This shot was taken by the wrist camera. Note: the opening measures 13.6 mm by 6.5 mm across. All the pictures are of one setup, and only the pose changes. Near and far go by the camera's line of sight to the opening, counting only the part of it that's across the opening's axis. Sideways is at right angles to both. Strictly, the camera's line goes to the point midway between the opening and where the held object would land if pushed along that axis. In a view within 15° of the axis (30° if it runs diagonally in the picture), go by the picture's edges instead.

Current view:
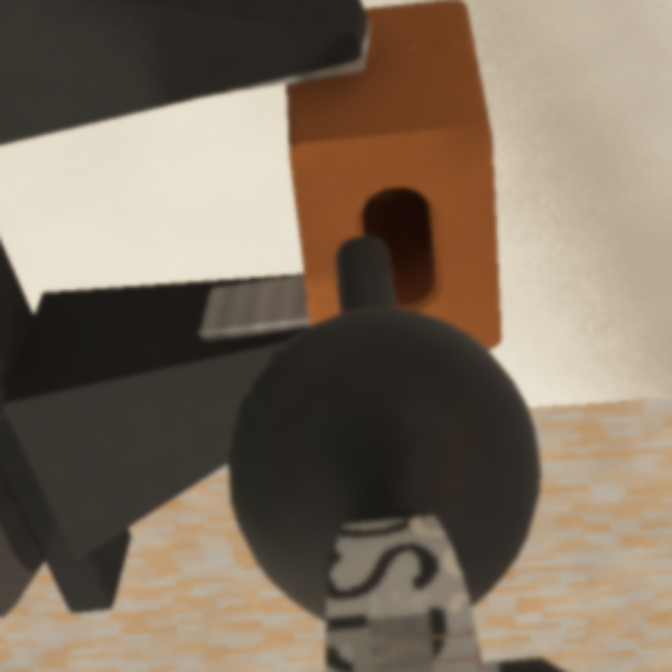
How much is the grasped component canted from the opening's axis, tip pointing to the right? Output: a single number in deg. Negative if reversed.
-0.3
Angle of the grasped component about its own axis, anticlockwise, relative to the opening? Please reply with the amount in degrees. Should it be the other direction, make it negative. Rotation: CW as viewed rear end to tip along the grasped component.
0.0
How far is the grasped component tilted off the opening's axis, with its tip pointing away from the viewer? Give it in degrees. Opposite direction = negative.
-2.3
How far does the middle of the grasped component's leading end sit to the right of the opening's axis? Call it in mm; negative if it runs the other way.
-3.4

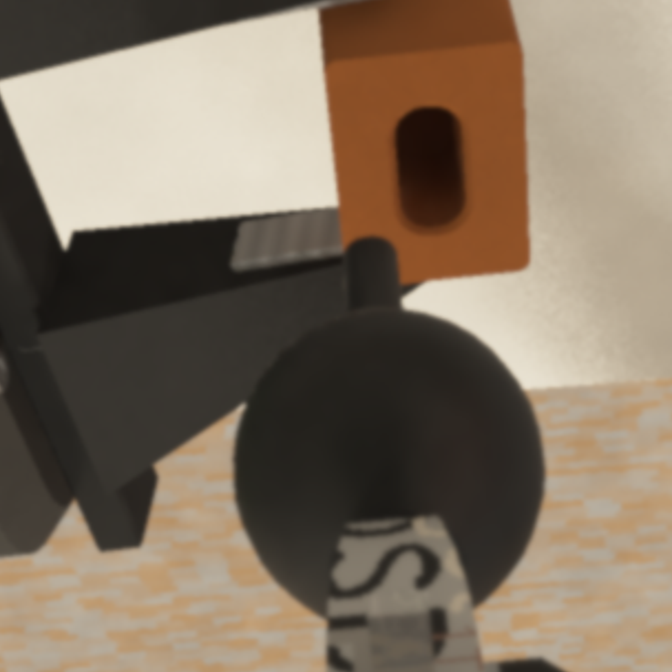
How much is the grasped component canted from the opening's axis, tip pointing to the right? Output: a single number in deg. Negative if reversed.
1.0
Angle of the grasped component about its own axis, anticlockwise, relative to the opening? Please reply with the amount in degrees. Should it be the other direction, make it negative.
0.0
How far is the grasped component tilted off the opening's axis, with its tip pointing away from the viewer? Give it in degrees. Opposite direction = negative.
-2.9
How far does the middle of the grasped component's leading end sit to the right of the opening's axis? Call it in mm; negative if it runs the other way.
-6.8

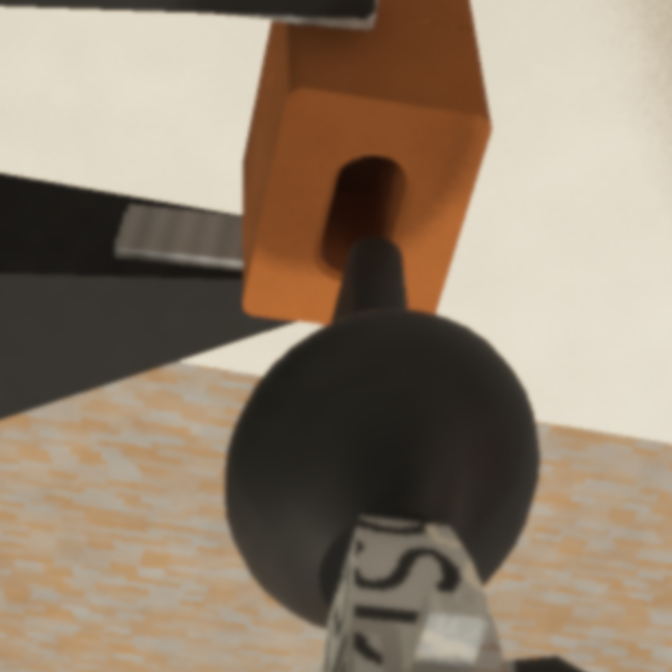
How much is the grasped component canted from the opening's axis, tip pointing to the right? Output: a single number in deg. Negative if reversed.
-0.1
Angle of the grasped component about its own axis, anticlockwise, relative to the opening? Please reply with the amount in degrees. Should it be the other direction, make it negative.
0.0
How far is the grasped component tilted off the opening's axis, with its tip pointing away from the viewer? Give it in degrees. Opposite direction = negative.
-0.1
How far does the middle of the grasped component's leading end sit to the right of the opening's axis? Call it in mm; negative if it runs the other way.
-0.3

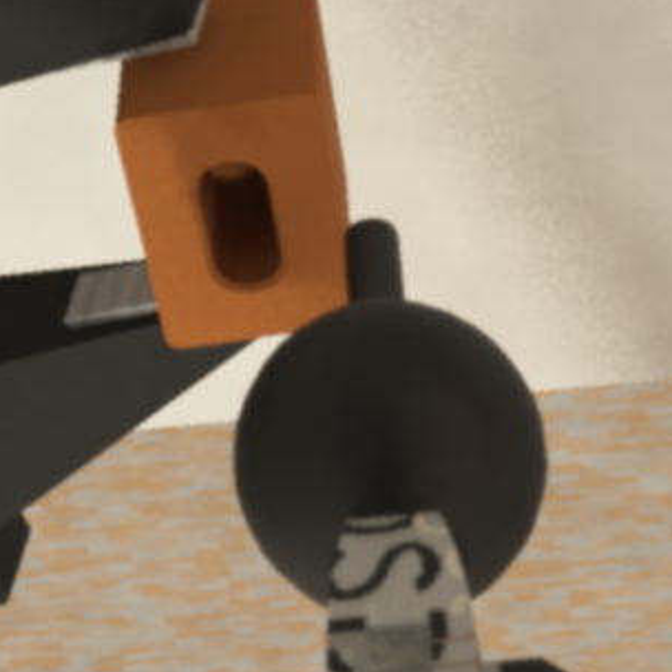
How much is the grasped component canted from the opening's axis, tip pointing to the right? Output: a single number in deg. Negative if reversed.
-0.2
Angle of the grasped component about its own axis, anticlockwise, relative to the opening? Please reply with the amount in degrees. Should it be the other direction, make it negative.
-2.0
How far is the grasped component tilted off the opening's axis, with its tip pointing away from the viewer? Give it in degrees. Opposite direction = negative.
-4.8
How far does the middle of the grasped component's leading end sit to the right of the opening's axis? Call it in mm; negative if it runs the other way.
11.9

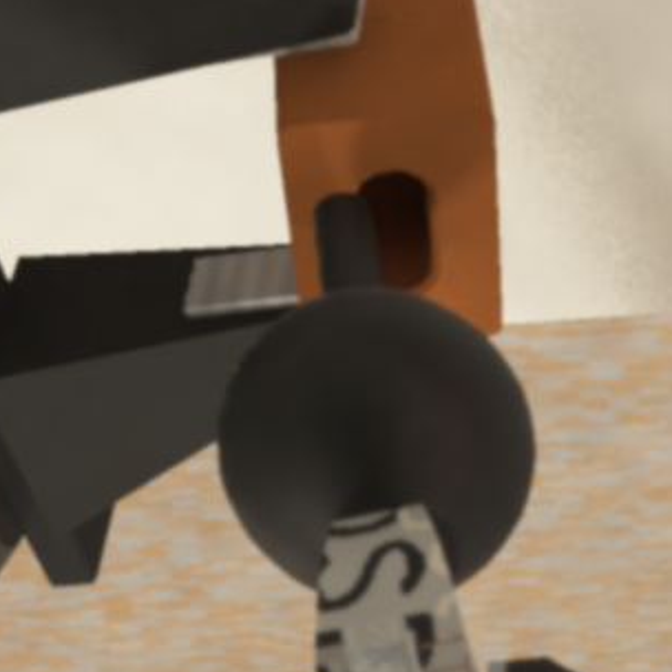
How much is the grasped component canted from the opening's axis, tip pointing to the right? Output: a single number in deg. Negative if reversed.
-2.2
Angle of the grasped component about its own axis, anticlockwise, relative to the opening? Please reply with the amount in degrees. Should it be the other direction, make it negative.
7.3
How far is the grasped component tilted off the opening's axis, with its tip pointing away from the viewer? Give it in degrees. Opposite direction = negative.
-4.6
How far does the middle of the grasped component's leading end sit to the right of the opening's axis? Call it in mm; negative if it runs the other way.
-4.0

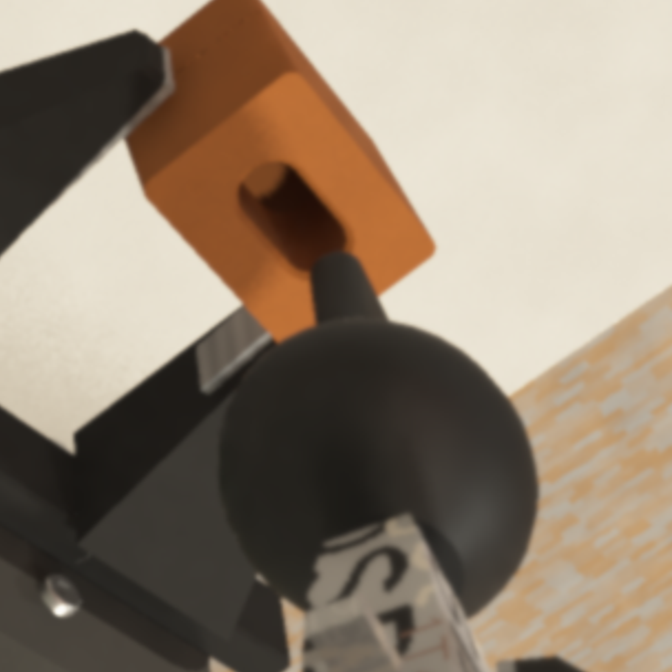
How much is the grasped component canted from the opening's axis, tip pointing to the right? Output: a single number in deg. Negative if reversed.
10.9
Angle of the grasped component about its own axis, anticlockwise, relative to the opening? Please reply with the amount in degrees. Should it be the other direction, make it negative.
-11.8
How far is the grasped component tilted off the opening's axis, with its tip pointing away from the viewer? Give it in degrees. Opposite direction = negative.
-2.8
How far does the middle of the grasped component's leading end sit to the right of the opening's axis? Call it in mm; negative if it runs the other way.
1.5

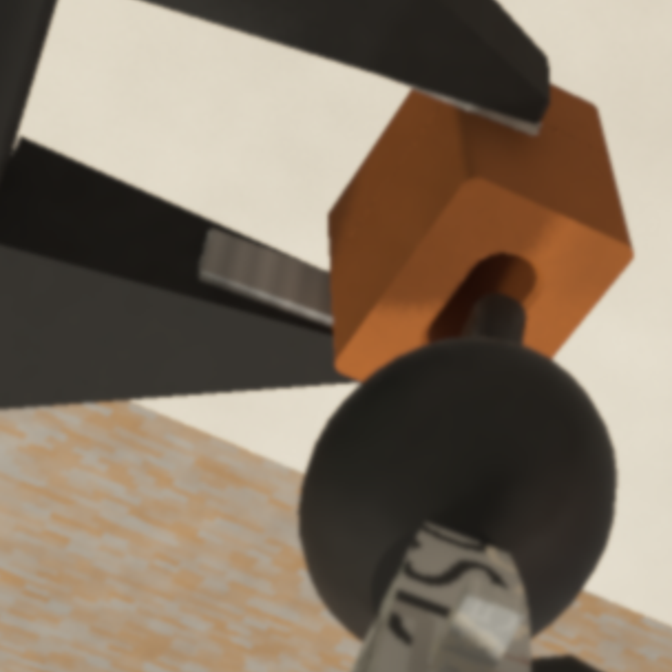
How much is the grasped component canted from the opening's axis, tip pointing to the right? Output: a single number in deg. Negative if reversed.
10.0
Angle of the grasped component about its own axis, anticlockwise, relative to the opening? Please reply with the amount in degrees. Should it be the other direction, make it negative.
10.4
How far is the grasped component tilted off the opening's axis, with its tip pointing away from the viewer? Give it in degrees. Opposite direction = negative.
8.7
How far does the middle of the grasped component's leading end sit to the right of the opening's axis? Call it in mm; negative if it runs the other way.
-0.2

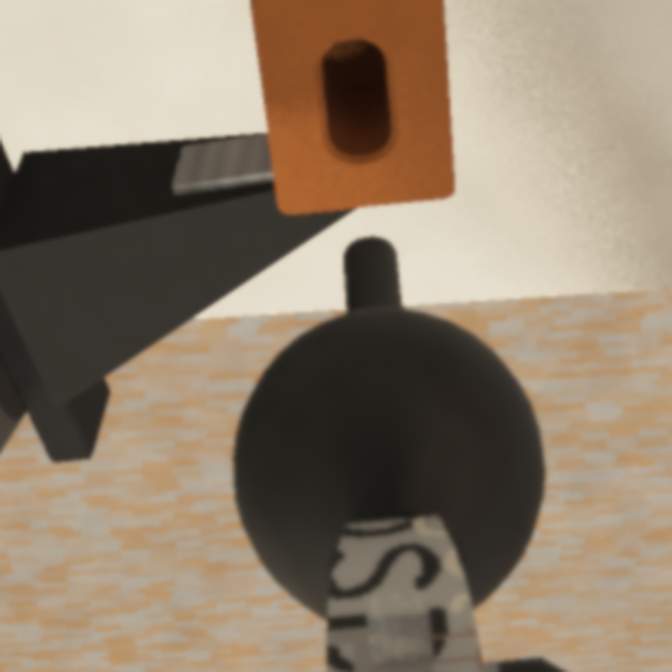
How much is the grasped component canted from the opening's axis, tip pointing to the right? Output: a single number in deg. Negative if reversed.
0.0
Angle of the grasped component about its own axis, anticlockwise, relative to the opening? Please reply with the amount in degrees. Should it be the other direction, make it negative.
0.0
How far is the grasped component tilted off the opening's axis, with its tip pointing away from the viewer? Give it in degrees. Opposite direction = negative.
0.0
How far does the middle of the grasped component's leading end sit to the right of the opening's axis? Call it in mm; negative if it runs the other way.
0.0
